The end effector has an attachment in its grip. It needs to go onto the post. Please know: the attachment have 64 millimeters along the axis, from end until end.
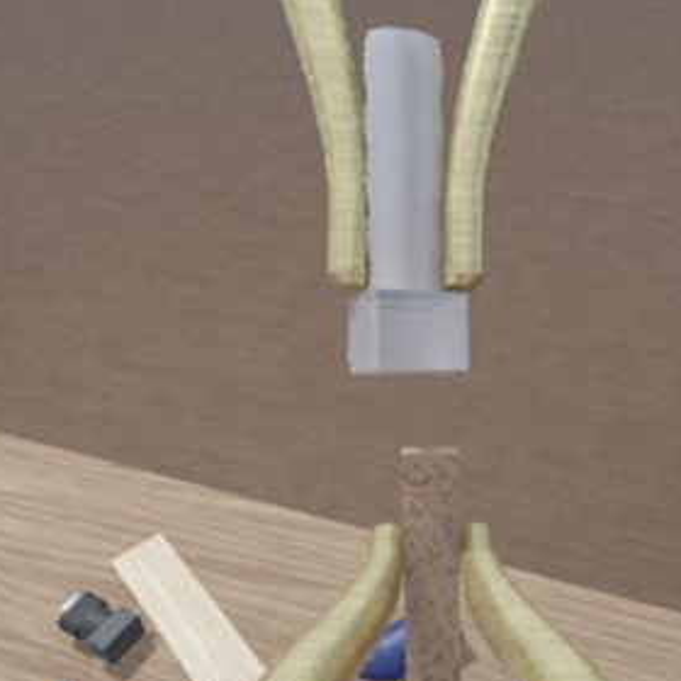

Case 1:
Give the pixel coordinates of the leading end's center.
x=408, y=373

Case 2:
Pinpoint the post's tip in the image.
x=429, y=450

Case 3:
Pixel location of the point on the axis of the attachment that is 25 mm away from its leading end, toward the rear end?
x=406, y=242

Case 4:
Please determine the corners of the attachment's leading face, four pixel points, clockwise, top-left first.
x=348, y=374, x=374, y=370, x=471, y=371, x=438, y=375

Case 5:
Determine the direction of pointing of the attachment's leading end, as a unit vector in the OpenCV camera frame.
[0.02, 1.00, 0.02]

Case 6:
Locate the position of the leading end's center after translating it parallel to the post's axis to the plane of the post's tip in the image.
x=410, y=458

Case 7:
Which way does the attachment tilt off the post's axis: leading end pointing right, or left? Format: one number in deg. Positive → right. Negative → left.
-0.1

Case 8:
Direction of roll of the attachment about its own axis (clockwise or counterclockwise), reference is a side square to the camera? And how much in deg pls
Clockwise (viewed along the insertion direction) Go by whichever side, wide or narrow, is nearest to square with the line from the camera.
23.2° counterclockwise

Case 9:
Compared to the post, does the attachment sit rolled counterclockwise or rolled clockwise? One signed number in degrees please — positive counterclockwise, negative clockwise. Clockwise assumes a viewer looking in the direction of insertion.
25.1

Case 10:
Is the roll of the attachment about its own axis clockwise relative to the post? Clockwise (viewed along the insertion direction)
No

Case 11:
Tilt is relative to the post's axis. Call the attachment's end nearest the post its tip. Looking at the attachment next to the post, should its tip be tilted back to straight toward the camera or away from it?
Its tip should be tilted back away from the camera.

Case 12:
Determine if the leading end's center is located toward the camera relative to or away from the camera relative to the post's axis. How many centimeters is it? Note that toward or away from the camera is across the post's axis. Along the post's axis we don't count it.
Unclear from this view: probably between 1.7 cm toward and 0.5 cm toward. I'd look again from closer, or from another side.

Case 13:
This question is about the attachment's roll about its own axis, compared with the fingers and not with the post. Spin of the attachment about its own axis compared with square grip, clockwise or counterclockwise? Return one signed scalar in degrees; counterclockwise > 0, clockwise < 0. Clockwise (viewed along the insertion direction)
24.8
